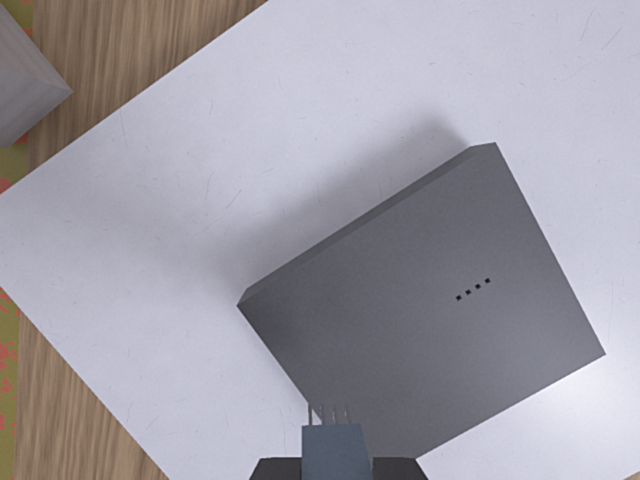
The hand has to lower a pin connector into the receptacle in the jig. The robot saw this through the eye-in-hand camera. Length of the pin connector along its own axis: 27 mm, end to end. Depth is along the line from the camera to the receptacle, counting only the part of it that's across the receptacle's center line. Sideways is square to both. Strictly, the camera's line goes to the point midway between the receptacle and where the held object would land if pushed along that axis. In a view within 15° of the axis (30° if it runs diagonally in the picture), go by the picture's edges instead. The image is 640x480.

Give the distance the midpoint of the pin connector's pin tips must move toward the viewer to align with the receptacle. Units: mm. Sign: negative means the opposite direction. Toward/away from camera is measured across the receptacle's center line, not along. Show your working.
Tip at [327, 404], receptacle at [473, 289]
Gap along the axis ≈ 11.2 mm
Pushed straight in, it lands at [326, 374]
Its miss has a component of 12.0 px away from the viewer
Scale that way ≈ 3.88 px/mm
Offset = 12.0 / 3.88 = 3.1 mm
Final answer: 3.1
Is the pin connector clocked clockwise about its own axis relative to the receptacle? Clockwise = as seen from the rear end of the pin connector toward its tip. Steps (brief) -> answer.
Across its tip, its midline runs from [308, 405] to [347, 404]
Matched to the receptacle, that would run from [311, 414] to [344, 394]
So it's rolled about 33° clockwise
Final answer: yes
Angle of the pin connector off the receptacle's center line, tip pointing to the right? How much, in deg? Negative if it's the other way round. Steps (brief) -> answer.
Tip at [327, 404]
10 mm back along its center line: [332, 441]
If it were straight, that would be at [329, 441]
The difference has a component of 1.6 px to the right
At about 5.36 px/mm, that's 1.6 / 5.36 = 0.3 mm
Its rear end leans asin(0.3 / 10) = 2° that way, so its tip points to the left
Final answer: -2
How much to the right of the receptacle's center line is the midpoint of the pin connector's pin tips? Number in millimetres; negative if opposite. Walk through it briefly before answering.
Tip at [327, 404], receptacle at [473, 289]
Gap along the axis ≈ 11.2 mm
Pushed straight in, it lands at [326, 374]
Its miss has a component of 169.6 px to the left
Scale that way ≈ 4.21 px/mm
Offset = 169.6 / 4.21 = 40.3 mm
Final answer: -40.3
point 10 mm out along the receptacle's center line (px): [495, 305]
